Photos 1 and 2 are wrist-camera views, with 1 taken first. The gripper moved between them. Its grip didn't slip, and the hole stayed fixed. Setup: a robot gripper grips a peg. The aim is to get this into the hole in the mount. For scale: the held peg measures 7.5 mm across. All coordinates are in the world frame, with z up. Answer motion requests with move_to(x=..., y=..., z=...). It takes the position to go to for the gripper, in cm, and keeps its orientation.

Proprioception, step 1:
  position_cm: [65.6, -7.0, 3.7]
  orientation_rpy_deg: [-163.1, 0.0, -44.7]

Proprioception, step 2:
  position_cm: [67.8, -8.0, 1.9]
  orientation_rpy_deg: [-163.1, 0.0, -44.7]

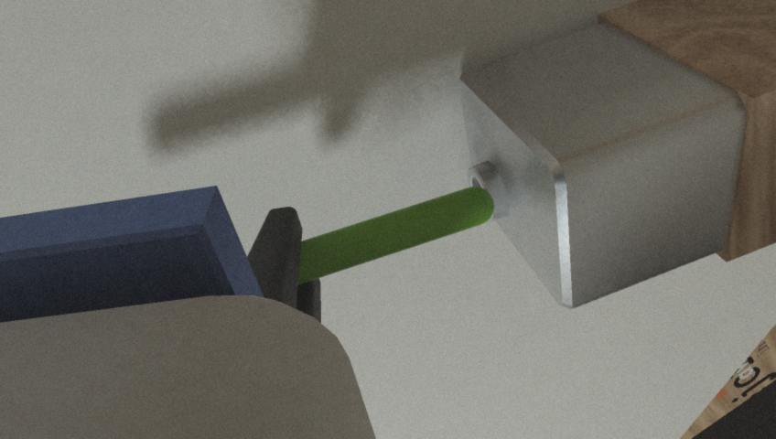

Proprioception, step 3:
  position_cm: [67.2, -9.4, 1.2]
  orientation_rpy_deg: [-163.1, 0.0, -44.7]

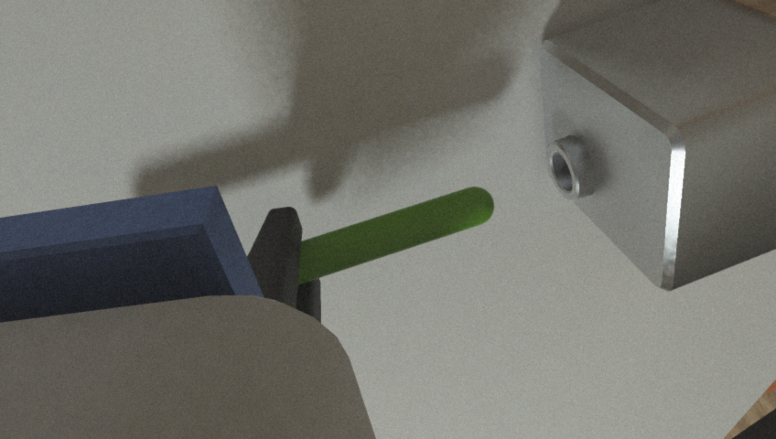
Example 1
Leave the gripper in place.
move_to(x=67.2, y=-9.4, z=1.2)
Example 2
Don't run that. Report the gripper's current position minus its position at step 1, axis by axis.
[1.6, -2.4, -2.5]
